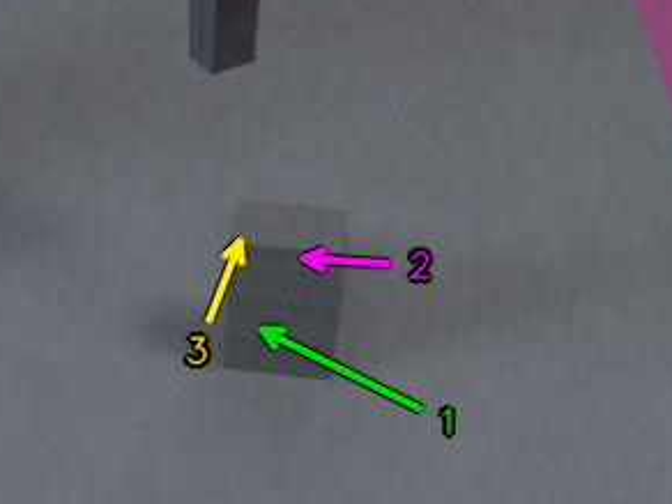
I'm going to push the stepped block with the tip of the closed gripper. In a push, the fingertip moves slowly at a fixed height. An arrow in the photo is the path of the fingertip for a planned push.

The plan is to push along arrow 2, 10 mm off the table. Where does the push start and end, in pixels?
From [387, 263] to [304, 258]

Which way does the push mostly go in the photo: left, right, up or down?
left

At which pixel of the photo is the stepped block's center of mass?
[287, 287]

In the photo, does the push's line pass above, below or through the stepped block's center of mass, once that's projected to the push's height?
Above it

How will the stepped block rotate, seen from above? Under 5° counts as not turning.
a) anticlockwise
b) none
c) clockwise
a
